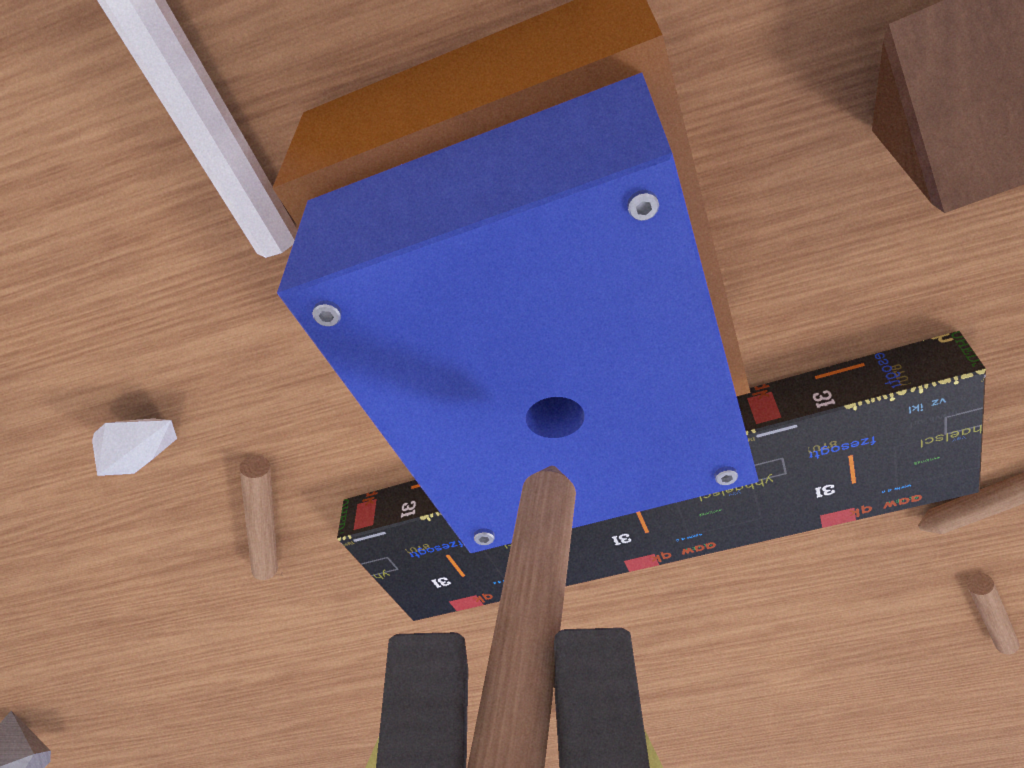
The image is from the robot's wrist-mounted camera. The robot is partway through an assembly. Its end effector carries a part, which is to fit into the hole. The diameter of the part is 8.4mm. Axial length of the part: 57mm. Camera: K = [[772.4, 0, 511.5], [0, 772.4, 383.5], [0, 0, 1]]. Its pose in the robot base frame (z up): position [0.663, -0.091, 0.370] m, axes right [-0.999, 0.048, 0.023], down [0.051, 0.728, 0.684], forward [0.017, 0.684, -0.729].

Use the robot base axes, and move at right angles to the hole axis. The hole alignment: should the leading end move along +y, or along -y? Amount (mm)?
0.3 mm +y

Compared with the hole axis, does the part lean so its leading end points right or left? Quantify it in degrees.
9 degrees right

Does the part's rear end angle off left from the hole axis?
yes

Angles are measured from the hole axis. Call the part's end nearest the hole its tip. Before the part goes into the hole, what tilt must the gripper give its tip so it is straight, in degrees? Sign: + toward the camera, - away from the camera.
+9°

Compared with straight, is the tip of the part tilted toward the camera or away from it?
The tip is tilted 9° away from the camera.

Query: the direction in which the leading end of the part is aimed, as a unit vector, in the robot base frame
[-0.16, 0.14, -0.98]

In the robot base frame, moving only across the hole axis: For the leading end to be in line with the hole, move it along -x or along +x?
-x

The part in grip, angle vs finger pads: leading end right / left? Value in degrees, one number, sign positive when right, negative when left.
10

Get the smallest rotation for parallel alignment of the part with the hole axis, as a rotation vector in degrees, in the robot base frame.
[-8, -9, 0]

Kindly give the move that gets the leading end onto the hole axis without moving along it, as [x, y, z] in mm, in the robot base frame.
[-1.2, 0.3, 0.0]
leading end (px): (552, 470)
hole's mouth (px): (555, 417)
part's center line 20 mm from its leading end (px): (537, 564)
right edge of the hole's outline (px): (584, 415)
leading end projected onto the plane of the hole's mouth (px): (548, 417)
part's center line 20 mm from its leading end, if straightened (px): (560, 577)
